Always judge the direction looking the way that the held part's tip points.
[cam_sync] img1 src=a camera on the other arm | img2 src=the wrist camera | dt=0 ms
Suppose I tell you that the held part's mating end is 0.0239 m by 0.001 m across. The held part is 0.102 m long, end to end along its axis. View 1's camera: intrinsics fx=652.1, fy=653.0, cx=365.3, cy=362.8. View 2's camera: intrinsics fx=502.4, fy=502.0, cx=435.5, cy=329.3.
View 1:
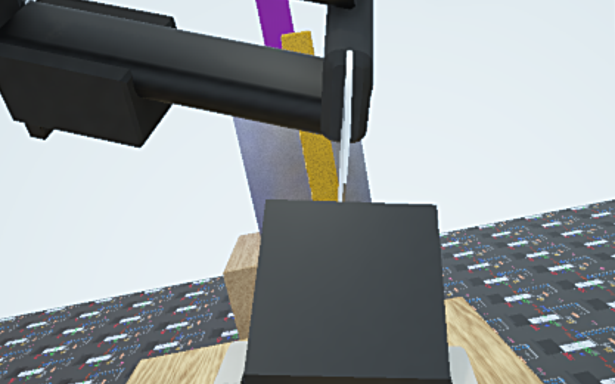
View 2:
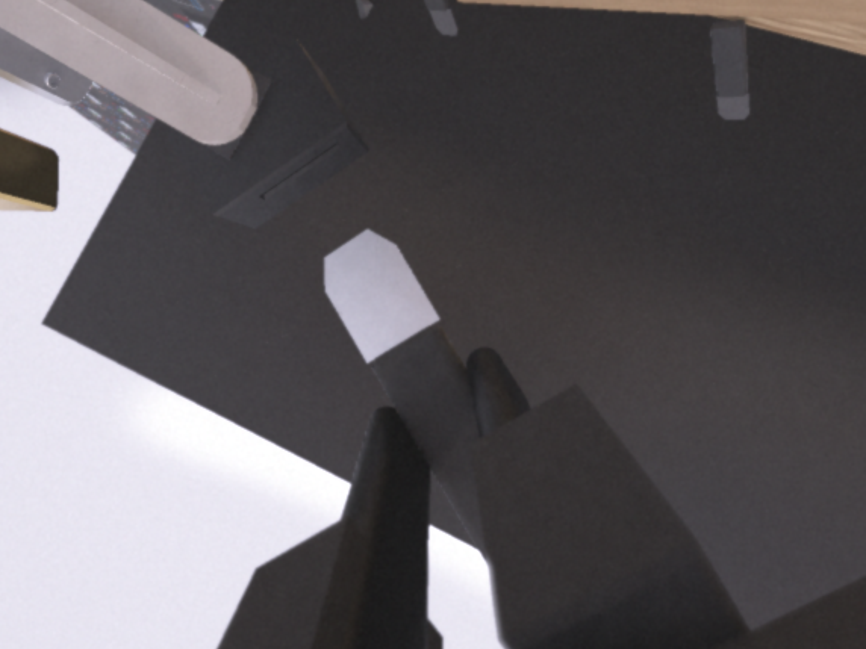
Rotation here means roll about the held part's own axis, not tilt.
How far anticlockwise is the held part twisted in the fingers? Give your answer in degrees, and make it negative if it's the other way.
3
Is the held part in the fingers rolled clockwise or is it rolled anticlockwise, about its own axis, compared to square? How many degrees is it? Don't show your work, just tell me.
3° anticlockwise
